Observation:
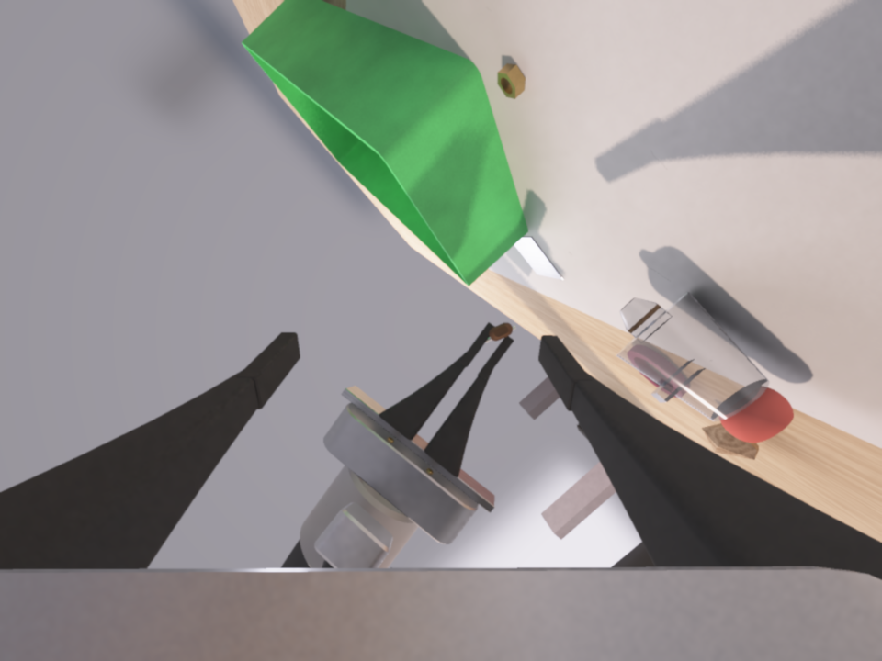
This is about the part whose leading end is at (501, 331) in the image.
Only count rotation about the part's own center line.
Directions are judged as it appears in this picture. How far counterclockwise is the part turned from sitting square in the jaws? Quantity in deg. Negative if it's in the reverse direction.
-29

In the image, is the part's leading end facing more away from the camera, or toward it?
Toward
